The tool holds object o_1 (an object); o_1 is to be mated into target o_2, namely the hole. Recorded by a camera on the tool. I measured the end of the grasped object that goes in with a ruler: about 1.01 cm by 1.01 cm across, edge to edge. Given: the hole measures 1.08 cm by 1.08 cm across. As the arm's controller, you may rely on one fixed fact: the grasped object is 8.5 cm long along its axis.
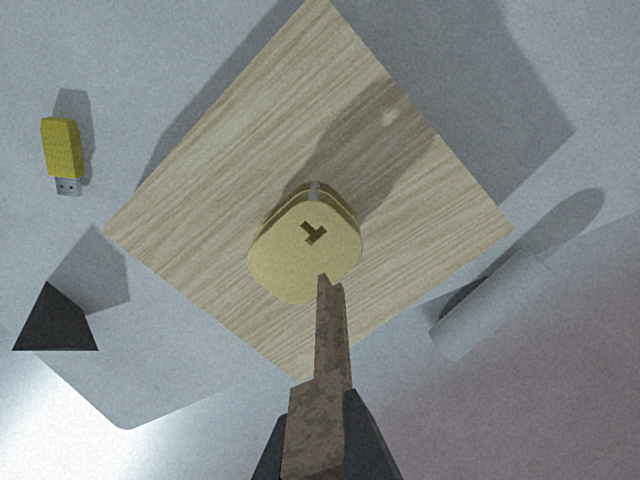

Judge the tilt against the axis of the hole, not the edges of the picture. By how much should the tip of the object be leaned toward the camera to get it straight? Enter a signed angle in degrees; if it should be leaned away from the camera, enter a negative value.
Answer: 2.8°
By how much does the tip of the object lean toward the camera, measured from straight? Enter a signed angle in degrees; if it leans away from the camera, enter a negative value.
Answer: -2.8°
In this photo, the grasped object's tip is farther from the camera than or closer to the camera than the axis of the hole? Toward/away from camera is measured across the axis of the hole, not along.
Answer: Farther
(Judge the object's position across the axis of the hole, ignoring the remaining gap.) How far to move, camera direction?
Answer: 8.1 mm toward the camera.
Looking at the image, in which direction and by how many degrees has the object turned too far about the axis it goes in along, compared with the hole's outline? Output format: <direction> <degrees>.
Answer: clockwise 16.6
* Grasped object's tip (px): (327, 283)
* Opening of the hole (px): (311, 231)
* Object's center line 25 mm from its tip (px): (327, 319)
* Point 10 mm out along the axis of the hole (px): (310, 240)
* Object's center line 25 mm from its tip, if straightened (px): (326, 322)
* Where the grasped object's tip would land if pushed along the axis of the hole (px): (327, 247)
